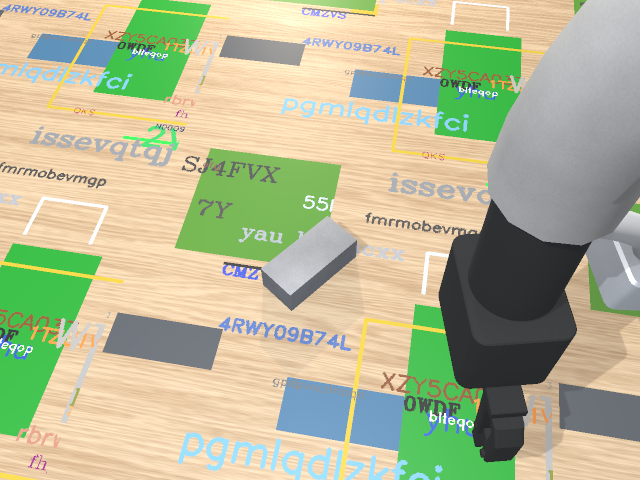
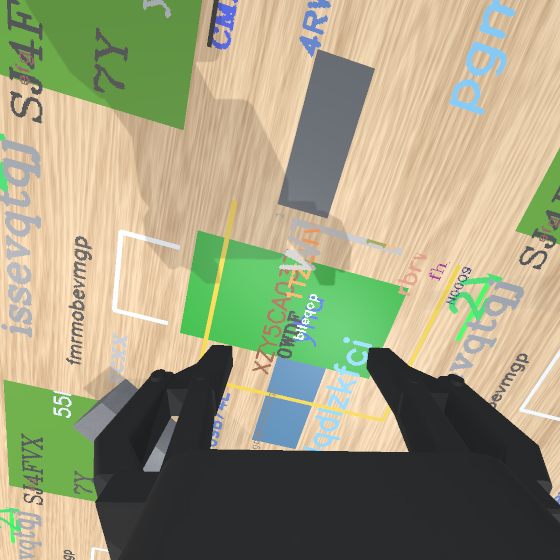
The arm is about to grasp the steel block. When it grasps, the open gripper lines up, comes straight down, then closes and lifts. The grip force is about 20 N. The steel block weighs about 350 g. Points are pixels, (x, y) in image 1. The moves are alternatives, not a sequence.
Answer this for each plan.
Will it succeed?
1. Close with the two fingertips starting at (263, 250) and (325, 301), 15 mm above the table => Yes
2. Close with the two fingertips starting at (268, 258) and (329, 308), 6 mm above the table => Yes
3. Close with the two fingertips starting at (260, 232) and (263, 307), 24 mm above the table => No
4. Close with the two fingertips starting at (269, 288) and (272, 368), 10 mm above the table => No
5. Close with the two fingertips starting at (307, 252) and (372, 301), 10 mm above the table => No
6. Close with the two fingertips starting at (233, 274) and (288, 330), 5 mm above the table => No
